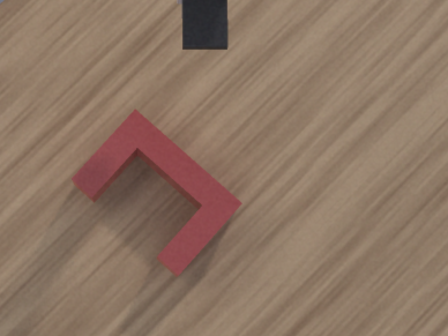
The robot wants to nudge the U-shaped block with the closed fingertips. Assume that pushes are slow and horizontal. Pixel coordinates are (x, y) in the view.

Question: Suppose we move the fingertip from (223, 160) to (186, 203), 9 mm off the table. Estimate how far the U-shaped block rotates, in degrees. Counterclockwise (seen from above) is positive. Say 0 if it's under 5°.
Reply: -28
